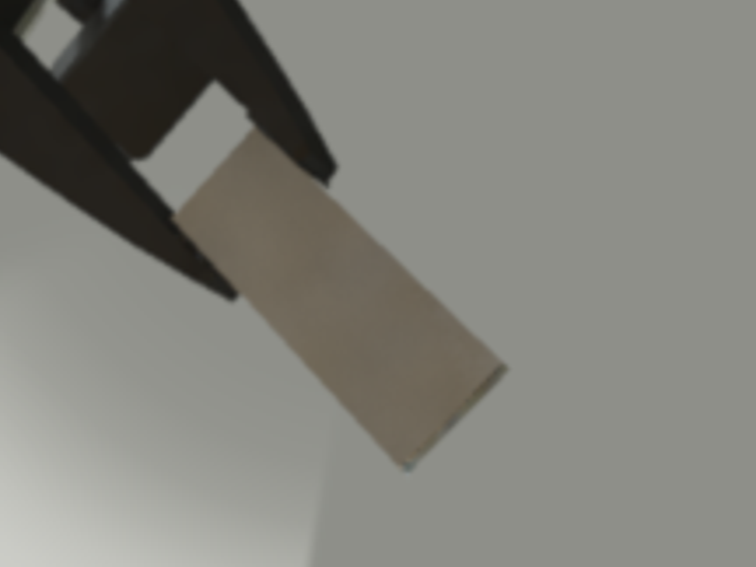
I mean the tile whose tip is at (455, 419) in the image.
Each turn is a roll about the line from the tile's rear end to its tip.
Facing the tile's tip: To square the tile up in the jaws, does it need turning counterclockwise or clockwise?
Counterclockwise
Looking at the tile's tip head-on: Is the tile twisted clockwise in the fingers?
Yes
